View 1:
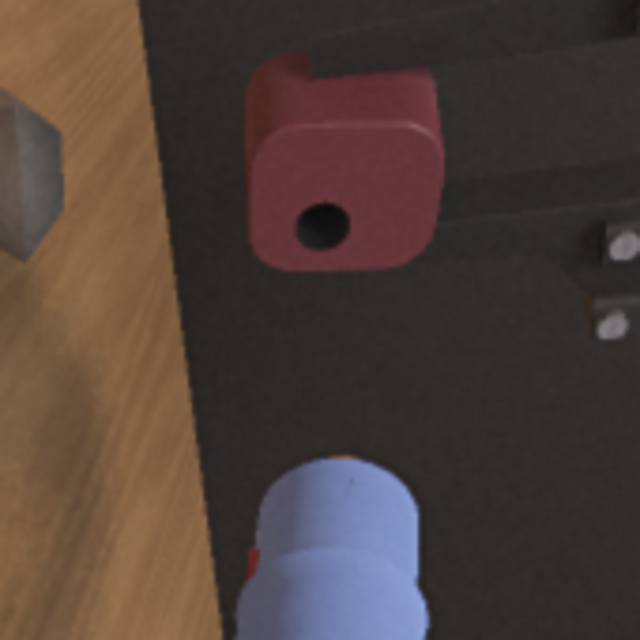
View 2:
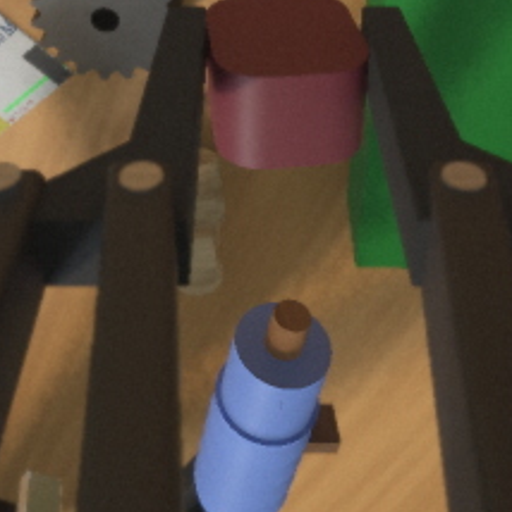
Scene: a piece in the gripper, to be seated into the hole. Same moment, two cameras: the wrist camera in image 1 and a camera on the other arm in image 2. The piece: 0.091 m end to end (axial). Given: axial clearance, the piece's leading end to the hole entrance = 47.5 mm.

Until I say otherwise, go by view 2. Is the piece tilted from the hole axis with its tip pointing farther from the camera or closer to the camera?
Closer

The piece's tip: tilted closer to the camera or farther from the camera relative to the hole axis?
Closer

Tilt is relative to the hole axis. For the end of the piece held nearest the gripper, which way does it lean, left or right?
left
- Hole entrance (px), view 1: (322, 227)
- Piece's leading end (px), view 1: (340, 479)
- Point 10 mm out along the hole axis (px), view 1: (326, 276)
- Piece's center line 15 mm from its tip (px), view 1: (335, 559)
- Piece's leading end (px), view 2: (292, 315)
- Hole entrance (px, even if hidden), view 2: (302, 106)
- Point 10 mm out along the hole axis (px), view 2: (301, 155)
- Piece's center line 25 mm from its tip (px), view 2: (267, 392)
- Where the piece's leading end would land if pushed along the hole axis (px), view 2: (298, 106)
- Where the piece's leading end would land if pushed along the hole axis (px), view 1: (322, 223)
